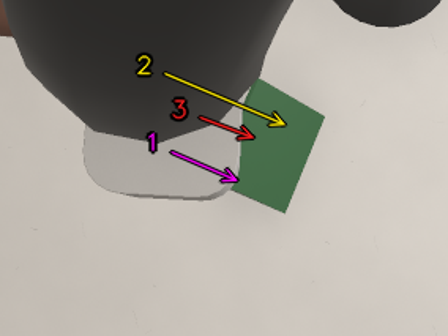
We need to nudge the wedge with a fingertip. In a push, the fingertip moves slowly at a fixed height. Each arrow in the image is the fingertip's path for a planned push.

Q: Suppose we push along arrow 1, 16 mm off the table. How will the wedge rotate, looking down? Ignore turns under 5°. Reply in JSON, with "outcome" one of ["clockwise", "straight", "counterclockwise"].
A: {"outcome": "counterclockwise"}

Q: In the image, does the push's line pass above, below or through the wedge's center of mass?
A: Below it

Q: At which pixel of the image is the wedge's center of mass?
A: (260, 143)
